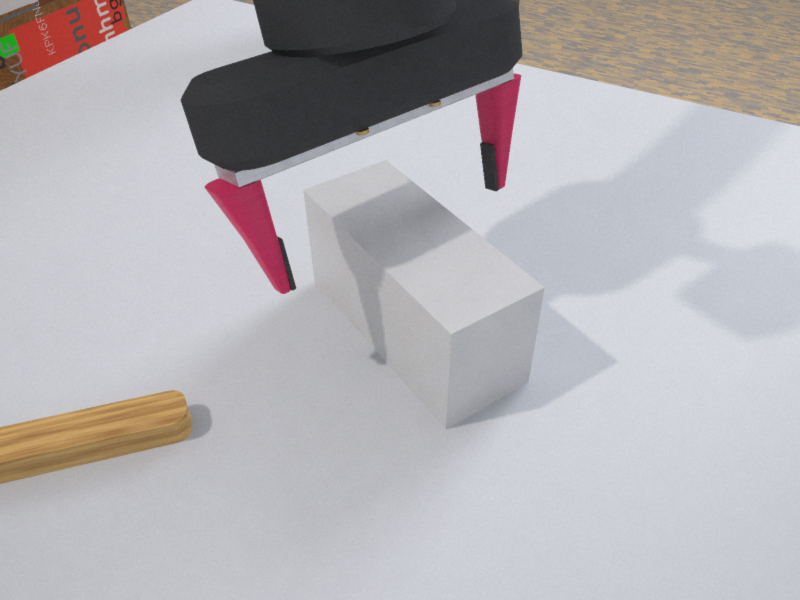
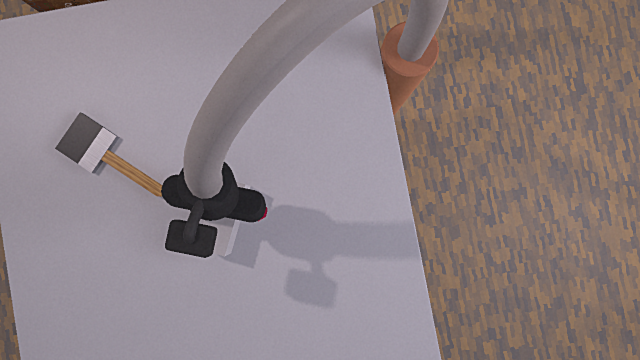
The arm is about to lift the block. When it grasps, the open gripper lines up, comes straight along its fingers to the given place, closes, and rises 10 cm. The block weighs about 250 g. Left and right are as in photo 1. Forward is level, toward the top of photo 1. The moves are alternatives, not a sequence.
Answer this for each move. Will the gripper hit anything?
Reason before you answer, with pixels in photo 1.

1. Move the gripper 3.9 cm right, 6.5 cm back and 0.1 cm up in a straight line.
Path of the gripper's tip: [399, 234] to [507, 343]
Height above the table: 5.2 cm to 5.2 cm
Nothing is in the way.
Answer: No.

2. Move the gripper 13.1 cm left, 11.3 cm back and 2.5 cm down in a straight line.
Path of the gripper's tip: [399, 234] to [7, 505]
Height above the table: 5.2 cm to 2.6 cm
After 2.8 cm, a finger hits the block at [438, 201].
Answer: Yes.

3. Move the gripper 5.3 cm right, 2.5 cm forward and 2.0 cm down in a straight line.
Path of the gripper's tip: [399, 234] to [513, 235]
Height above the table: 5.2 cm to 3.1 cm
After 3.6 cm, a finger hits the block at [376, 285].
Answer: Yes.

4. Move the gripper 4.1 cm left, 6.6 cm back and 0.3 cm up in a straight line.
Path of the gripper's tip: [399, 234] to [283, 341]
Height above the table: 5.2 cm to 5.4 cm
After 3.1 cm, a finger hits the block at [452, 213].
Answer: Yes.
